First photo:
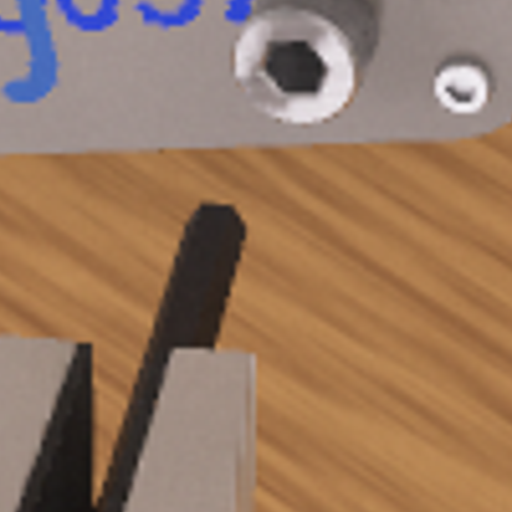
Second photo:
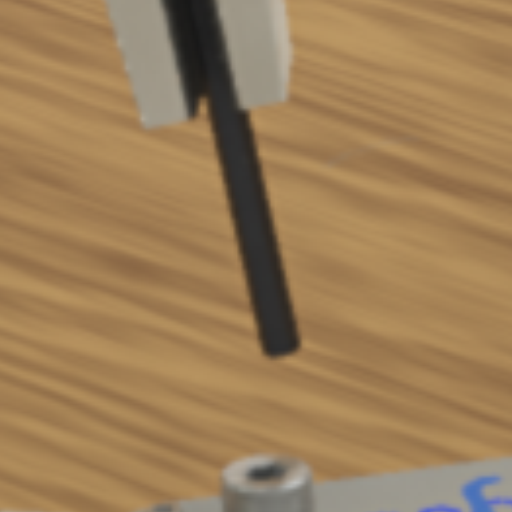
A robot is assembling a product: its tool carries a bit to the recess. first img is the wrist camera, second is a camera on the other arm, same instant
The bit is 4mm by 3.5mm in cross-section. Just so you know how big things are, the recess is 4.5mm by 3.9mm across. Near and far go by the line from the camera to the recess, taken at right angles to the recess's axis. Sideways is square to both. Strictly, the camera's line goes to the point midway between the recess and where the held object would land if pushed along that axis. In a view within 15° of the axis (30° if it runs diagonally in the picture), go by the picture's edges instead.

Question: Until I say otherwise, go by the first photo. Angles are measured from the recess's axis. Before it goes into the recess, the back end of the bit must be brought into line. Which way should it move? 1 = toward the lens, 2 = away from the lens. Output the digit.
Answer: 2

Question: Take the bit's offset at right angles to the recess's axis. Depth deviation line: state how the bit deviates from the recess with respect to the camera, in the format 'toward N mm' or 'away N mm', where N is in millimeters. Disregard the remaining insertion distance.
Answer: away 6 mm

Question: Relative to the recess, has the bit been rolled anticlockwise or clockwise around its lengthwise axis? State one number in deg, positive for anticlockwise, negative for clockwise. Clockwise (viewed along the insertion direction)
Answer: -12

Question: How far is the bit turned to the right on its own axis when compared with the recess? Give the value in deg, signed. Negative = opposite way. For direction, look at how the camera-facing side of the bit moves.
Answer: 12
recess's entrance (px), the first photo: (293, 70)
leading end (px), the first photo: (217, 224)
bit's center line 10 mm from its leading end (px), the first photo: (189, 319)
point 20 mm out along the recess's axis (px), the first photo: (202, 248)
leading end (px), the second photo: (282, 351)
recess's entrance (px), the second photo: (265, 470)
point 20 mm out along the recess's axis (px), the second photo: (248, 272)
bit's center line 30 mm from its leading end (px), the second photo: (217, 64)
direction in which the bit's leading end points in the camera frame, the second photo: [0.22, 0.97, 0.14]
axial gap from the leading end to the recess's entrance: 10 mm
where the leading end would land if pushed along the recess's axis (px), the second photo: (290, 446)
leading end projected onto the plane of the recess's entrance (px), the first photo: (261, 139)

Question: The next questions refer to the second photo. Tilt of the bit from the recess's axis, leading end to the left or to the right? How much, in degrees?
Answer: right, 8 degrees

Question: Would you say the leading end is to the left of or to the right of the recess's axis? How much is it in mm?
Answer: right, 3 mm

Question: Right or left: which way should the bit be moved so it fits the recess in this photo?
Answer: left

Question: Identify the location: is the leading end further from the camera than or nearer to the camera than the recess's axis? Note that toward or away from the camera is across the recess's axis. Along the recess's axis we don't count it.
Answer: further

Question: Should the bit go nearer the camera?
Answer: Yes
